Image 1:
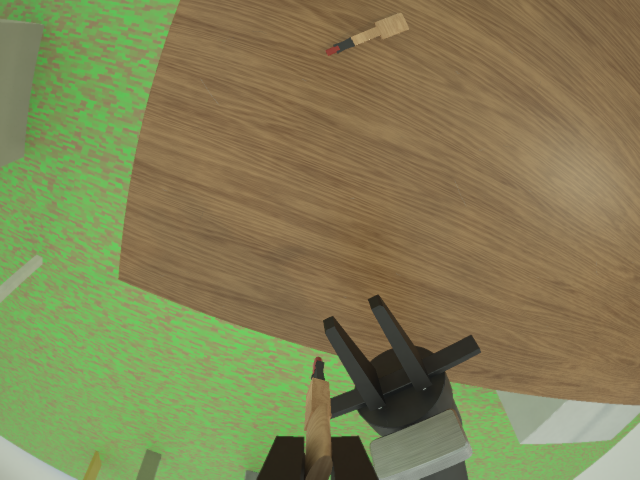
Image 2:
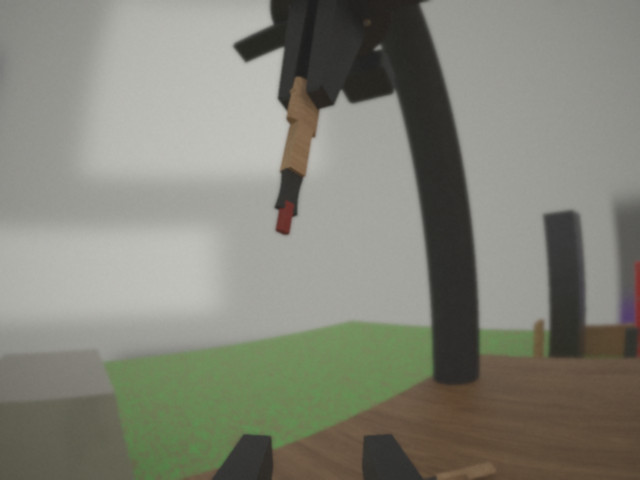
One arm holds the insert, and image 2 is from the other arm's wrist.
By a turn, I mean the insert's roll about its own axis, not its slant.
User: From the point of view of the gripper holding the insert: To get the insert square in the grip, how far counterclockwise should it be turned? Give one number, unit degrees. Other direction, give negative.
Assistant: 17
